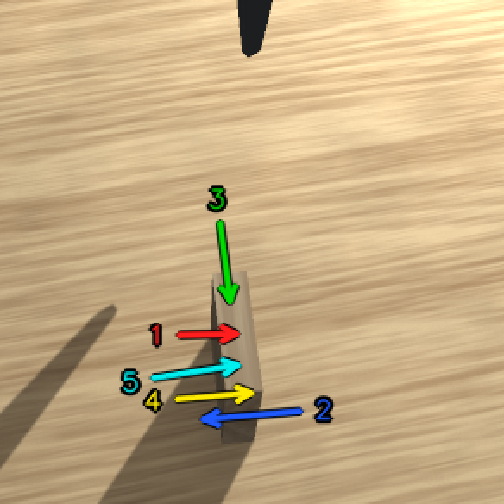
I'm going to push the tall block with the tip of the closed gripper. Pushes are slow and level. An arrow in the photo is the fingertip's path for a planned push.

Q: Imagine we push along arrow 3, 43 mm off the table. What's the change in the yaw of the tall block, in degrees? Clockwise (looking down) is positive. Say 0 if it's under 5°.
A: 0
